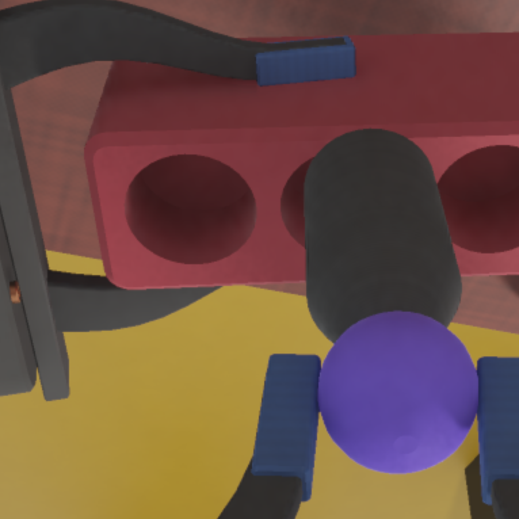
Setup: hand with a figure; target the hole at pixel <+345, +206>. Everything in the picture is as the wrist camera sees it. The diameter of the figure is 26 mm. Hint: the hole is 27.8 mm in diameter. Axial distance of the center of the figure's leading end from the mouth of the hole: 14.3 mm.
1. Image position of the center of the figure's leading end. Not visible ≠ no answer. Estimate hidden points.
(369, 187)
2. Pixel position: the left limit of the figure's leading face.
(307, 194)
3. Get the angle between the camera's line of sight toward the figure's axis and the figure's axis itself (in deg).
27
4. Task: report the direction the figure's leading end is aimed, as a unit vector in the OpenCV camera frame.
[-0.09, -0.51, 0.86]
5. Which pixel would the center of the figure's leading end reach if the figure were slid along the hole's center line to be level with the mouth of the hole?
(365, 152)
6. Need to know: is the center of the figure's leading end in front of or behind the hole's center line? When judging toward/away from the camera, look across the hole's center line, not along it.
in front
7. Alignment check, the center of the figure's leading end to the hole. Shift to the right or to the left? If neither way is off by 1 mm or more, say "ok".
left
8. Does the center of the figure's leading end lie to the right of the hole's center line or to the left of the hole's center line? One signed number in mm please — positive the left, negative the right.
-5
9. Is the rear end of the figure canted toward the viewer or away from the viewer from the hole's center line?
toward
